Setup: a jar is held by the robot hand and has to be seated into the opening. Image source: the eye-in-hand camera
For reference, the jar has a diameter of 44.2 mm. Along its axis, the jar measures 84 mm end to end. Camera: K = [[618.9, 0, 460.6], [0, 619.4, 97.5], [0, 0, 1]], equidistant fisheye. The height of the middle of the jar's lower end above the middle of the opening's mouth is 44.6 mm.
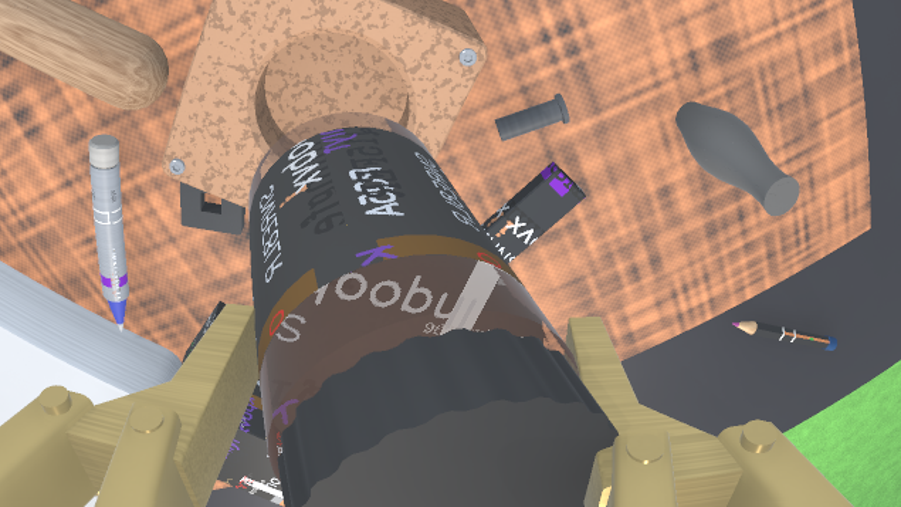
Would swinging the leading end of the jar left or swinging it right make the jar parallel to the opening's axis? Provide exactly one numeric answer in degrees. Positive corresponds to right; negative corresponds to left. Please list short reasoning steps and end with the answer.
Leading end at (345, 200)
50 mm back along its center line: (395, 342)
If it were straight, that would be at (331, 351)
The difference has a component of 62.3 px right
At about 6.25 px/mm, that's 62.3 / 6.25 = 10.0 mm
Its rear end leans asin(10.0 / 50) = 12° that way, so its leading end points left
Final answer: +12

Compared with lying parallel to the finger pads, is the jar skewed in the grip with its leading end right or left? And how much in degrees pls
left, 20 degrees

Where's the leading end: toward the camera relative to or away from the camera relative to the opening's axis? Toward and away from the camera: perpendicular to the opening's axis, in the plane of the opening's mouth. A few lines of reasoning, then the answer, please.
Leading end at (345, 200), opening at (330, 111)
Gap along the axis ≈ 44.6 mm
Pushed straight in, it lands at (353, 125)
Its miss has a component of 9.9 px away from the camera
Scale that way ≈ 3.18 px/mm
Offset = 9.9 / 3.18 = 3.1 mm
Final answer: away

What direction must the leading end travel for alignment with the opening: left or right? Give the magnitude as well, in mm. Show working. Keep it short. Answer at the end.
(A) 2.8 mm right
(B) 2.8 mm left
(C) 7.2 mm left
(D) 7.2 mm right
Leading end at (345, 200), opening at (330, 111)
Gap along the axis ≈ 44.6 mm
Pushed straight in, it lands at (353, 125)
Its miss has a component of 24.7 px right
Scale that way ≈ 3.41 px/mm
Offset = 24.7 / 3.41 = 7.2 mm
Final answer: C

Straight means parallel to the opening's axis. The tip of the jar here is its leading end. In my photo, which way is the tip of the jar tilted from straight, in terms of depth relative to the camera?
Away from the camera
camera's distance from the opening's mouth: 18.1 cm
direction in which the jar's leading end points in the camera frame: [-0.32, -0.32, 0.89]
